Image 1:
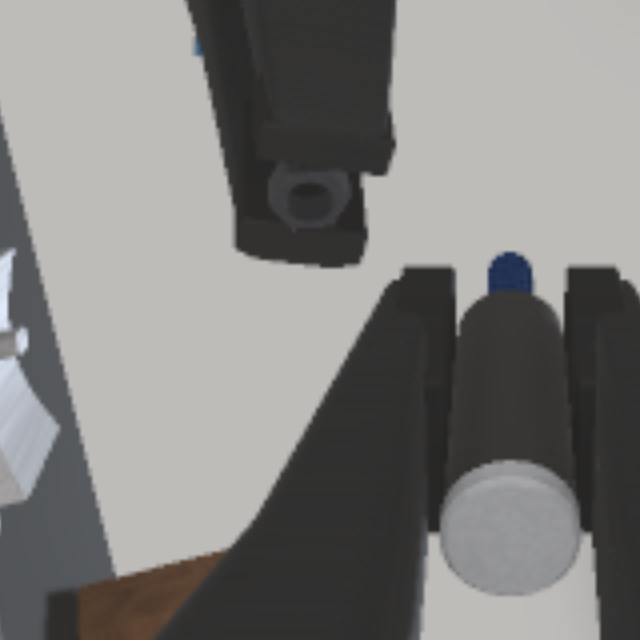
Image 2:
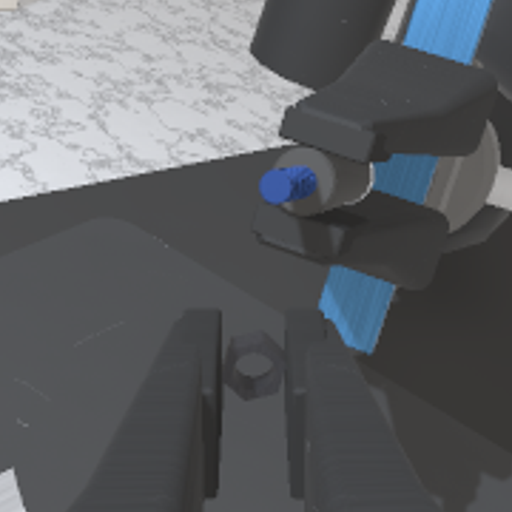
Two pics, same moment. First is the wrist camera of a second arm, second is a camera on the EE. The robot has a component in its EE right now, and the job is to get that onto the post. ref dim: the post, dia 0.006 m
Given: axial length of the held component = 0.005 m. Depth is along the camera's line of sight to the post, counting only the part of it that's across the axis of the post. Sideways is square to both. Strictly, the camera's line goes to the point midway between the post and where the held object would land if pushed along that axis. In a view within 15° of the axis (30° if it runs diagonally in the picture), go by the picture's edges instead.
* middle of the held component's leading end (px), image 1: [309, 202]
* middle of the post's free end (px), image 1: [510, 271]
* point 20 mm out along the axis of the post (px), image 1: [510, 217]
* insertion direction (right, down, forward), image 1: [0.00, 0.40, -0.92]
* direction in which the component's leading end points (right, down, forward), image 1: [0.14, 0.68, -0.72]
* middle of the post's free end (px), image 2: [275, 186]
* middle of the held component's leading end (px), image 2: [253, 358]
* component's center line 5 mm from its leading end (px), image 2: [253, 371]
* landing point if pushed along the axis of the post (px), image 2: [266, 348]
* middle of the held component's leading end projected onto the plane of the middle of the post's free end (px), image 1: [301, 223]
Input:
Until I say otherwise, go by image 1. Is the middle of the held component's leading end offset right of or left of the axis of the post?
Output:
left
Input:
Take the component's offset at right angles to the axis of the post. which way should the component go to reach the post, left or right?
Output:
right
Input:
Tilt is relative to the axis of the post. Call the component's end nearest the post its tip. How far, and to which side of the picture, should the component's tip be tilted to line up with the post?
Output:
12° to the left
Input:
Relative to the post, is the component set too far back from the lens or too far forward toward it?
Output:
Too far forward toward the lens, 2 mm.
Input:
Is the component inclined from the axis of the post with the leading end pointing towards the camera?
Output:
no
